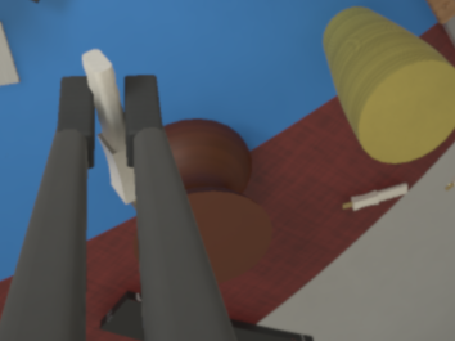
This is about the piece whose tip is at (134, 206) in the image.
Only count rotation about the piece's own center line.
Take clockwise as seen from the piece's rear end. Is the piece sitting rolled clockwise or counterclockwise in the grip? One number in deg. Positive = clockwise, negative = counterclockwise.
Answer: -26
